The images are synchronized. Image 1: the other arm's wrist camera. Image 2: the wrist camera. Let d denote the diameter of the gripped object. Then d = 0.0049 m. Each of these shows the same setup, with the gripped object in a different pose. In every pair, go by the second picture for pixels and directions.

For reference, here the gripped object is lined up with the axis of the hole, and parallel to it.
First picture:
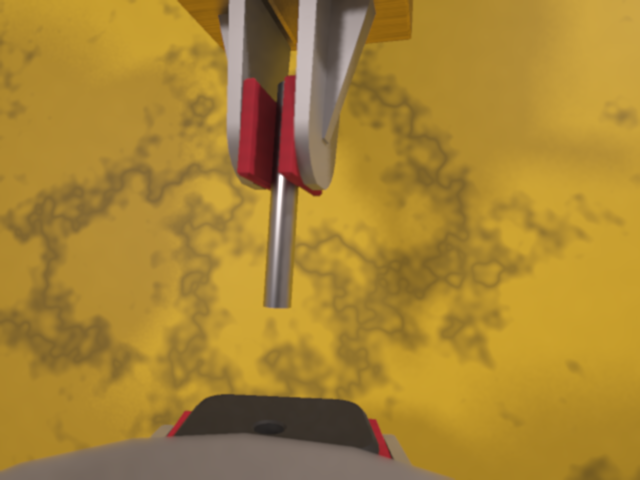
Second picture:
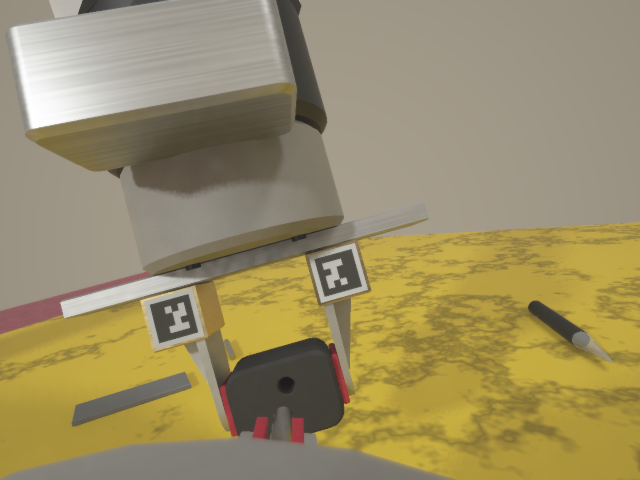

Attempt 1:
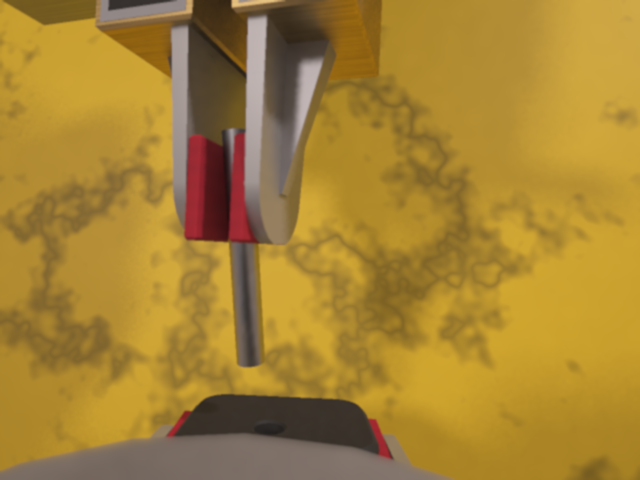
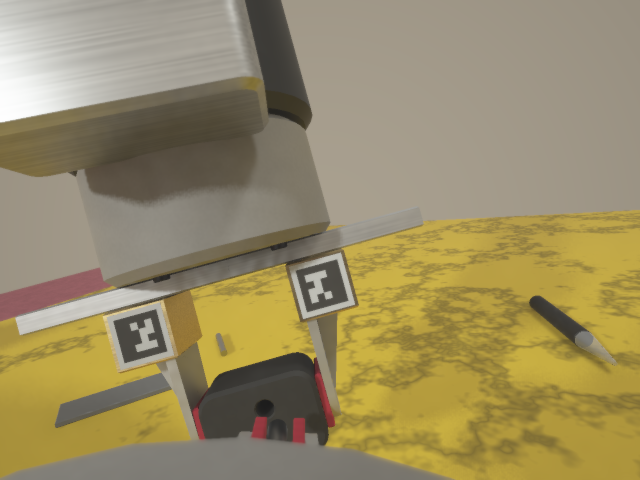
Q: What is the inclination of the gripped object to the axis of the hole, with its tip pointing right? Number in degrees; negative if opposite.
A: -1

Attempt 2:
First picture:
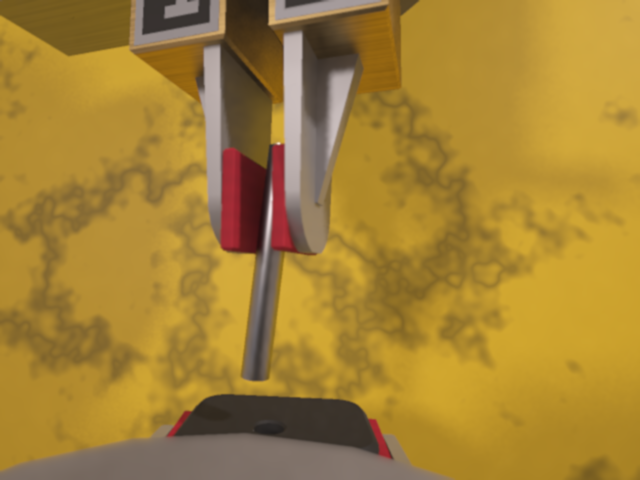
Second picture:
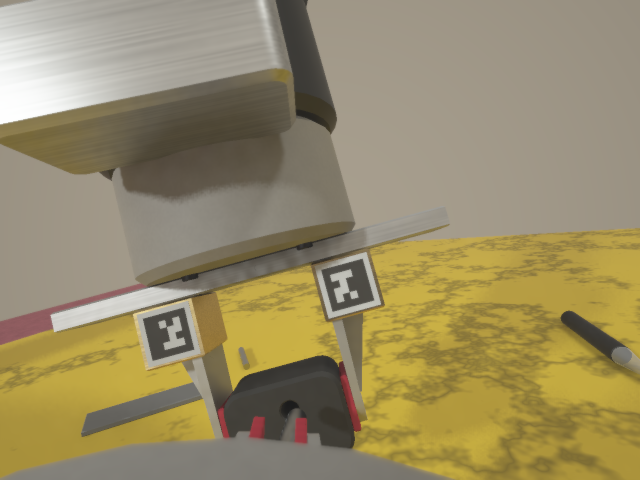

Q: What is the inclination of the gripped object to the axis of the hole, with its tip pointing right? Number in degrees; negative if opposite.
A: 4

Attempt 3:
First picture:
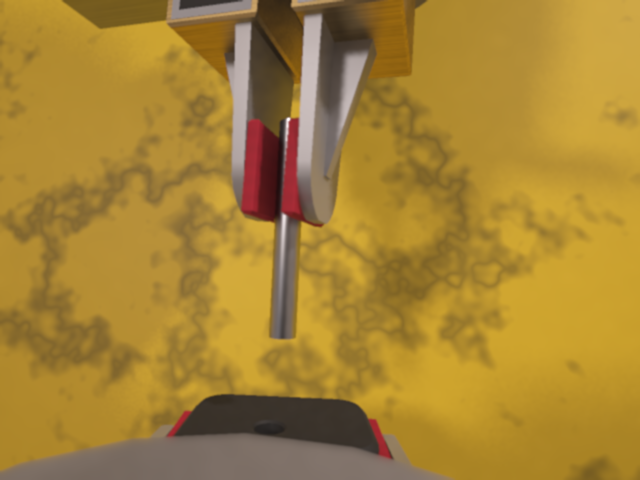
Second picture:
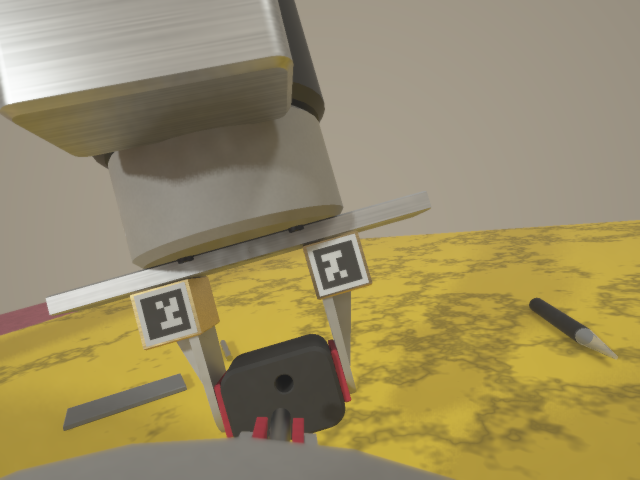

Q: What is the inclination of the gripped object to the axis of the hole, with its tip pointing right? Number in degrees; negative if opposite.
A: -1
